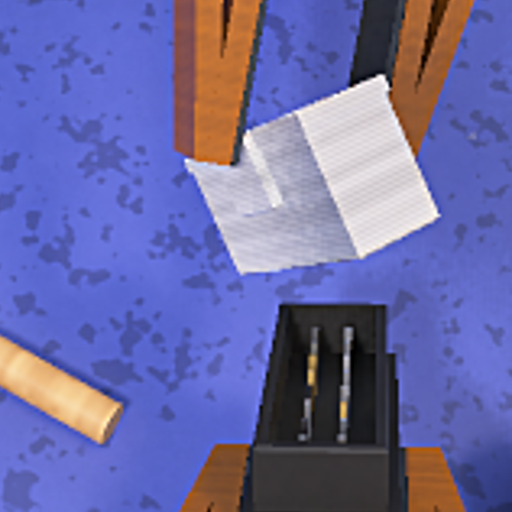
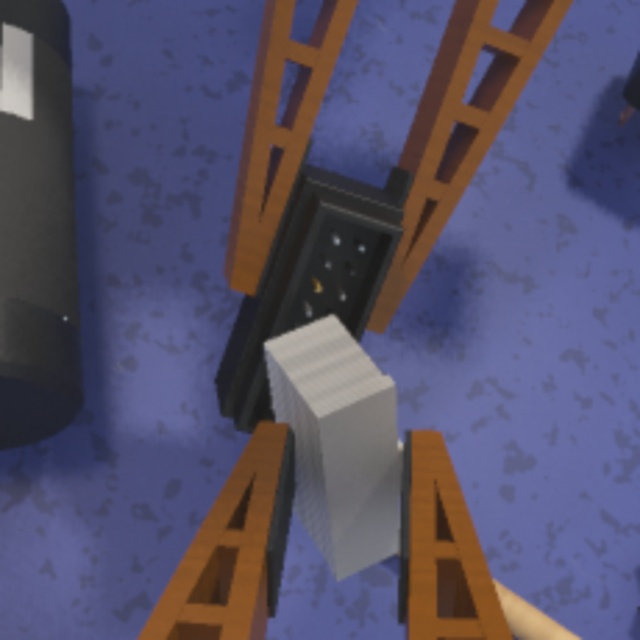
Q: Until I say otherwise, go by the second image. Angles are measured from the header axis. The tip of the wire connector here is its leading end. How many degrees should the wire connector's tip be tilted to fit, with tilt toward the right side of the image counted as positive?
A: 11.6°
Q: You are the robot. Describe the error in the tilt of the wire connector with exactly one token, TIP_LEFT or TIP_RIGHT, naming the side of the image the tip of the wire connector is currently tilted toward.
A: TIP_LEFT
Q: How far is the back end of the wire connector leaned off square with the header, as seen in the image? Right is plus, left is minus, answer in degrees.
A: 11.6°
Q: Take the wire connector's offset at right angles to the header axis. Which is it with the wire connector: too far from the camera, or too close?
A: Too far from the camera, 7.3 mm.
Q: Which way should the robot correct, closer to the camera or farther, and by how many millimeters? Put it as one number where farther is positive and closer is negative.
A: -7.3 mm
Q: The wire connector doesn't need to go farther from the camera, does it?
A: No, it doesn't.
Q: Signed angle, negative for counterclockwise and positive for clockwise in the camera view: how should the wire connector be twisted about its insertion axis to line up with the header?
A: 31.8°
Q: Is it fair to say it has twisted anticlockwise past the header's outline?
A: Yes
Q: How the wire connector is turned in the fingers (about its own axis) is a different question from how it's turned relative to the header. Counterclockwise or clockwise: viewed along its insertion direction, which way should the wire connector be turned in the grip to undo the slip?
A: It should be turned clockwise in the grip.
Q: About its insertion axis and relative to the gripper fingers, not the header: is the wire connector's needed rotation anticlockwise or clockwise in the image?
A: clockwise
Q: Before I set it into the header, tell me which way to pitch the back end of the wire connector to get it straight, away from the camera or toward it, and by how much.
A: Toward the camera by 24.6°
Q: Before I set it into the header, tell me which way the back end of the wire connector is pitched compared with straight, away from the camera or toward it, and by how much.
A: Away from the camera by 24.6°
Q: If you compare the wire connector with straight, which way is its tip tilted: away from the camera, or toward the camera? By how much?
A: Toward the camera, 24.6 degrees
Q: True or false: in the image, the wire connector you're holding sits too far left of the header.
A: True
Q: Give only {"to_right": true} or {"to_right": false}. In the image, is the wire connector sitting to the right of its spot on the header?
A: {"to_right": false}
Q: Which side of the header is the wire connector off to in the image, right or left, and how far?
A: Left, 6.1 mm
